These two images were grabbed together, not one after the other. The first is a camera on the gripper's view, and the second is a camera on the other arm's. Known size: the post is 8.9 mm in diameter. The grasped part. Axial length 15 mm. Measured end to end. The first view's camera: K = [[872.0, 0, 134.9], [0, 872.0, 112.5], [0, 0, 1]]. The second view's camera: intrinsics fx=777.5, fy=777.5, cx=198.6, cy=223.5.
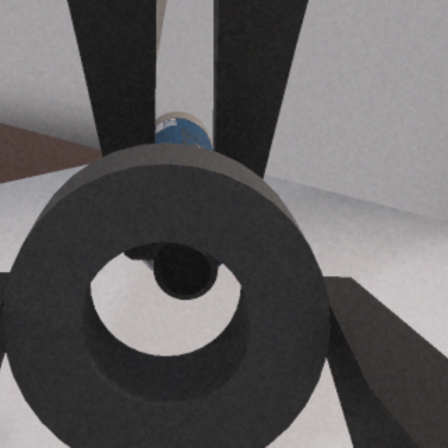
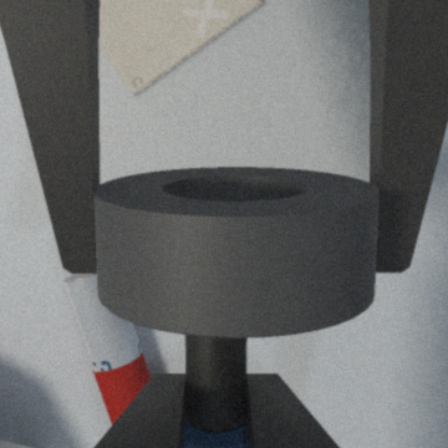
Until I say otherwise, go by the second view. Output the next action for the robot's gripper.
It's lined up and straight, so slide it straight on.
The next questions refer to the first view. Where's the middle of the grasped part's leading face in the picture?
x=165, y=284
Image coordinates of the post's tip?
x=185, y=271
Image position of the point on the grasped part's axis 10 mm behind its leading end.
x=165, y=310
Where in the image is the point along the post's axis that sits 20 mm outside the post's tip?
x=189, y=326
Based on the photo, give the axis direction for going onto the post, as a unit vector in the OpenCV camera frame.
[0.04, -0.13, 0.99]
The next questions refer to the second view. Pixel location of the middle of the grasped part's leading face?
x=235, y=289
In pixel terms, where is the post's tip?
x=215, y=295
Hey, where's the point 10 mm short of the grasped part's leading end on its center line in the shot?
x=235, y=221
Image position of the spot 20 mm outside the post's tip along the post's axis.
x=215, y=155
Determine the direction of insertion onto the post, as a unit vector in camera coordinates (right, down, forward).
[0.01, 0.98, 0.22]
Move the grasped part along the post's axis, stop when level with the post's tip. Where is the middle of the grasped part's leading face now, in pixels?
x=235, y=292
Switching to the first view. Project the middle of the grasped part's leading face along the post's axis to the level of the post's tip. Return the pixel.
x=165, y=283
